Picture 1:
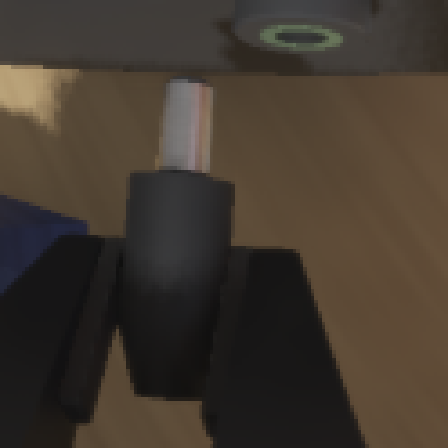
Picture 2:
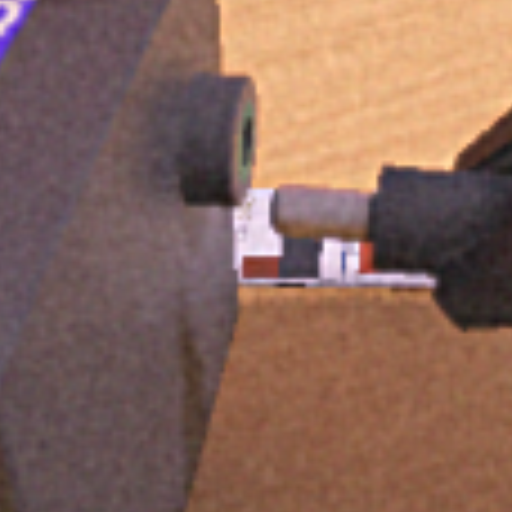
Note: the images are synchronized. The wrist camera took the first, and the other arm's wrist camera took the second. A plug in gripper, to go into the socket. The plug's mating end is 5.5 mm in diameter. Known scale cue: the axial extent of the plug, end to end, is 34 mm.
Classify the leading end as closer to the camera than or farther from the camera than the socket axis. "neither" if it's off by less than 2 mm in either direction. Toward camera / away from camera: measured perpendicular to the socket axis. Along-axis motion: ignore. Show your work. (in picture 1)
Picture 1: leading end at x=190, y=80, socket at x=301, y=37
Picture 2: leading end at x=272, y=208, socket at x=246, y=142
Let g be the gap along the axis, d the offset away from picture 1's camera, and s the offset to the right in picture 1
s ≈ -11.6 mm
In picture 1 it looks 5.5 mm out along the axis: 0.96 g + 0.28 d + 0.02 s = 5.5
In picture 2 it looks 6.7 mm across the axis (down is positive): 0.93 d - 0.37 s = 6.7
Solving: g = 5.2 mm, d = 2.6 mm
Answer: Farther
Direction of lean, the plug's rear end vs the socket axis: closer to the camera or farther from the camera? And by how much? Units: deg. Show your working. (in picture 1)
If it were straight, the plug would be seen about 77° from end-on
It's seen about 77° from end-on
Its rear end leans 77 - 77 = 0°
Answer: 0°
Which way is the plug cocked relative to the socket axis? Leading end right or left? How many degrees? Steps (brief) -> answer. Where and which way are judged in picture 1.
Leading end at x=190, y=80
30 mm back along its center line: x=171, y=357
If it were straight, that would be at x=174, y=358
The difference has a component of 3.3 px left
At about 9.83 px/mm, that's 3.3 / 9.83 = 0.3 mm
Its rear end leans asin(0.3 / 30) = 1° that way, so its leading end points right
Answer: Right, 1°
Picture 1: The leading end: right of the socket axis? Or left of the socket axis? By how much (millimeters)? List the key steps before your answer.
Leading end at x=190, y=80, socket at x=301, y=37
Gap along the axis ≈ 5.1 mm
Pushed straight in, it lands at x=194, y=35
Its miss has a component of 107.0 px left
Scale that way ≈ 9.19 px/mm
Offset = 107.0 / 9.19 = 11.6 mm
Answer: Left, 11.6 mm
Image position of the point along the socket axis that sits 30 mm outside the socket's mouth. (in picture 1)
x=291, y=317
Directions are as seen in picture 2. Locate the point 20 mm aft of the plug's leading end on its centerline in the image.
x=465, y=226
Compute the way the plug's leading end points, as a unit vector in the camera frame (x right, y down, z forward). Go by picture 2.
[-0.99, -0.10, 0.04]
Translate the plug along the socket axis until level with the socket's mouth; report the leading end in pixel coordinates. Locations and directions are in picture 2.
x=224, y=205
